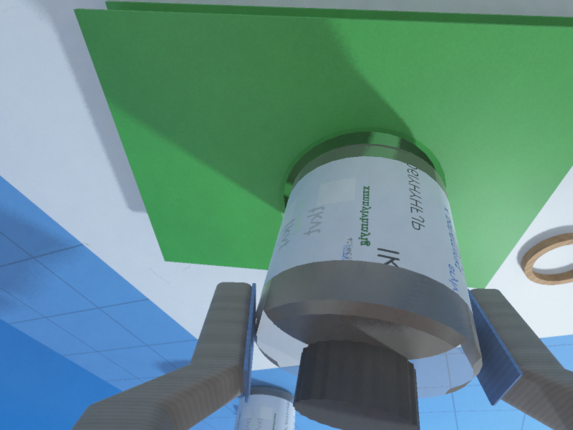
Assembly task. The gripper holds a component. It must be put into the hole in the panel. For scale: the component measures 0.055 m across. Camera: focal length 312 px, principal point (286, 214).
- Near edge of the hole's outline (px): (348, 134)
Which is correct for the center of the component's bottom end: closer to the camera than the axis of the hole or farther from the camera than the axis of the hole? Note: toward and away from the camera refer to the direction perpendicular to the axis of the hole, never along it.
Closer
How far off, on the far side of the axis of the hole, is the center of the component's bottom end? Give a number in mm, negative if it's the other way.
-2.5
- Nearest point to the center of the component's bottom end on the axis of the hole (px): (359, 209)
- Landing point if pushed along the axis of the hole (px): (363, 197)
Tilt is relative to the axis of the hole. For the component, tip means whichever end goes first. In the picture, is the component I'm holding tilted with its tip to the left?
No
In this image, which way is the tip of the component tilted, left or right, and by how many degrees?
Right, 8 degrees
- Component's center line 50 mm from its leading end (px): (357, 334)
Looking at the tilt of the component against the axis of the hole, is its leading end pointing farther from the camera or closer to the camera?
Closer
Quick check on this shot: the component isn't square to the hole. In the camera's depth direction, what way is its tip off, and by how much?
Toward the camera, 4°
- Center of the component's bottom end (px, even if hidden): (364, 203)
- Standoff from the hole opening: 4.0 mm
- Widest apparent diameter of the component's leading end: 143 px
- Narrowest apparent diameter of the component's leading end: 101 px
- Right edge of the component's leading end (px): (439, 200)
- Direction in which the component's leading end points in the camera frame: [0.20, -0.72, 0.67]
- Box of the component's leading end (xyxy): [297, 145, 439, 246]
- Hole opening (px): (358, 203)
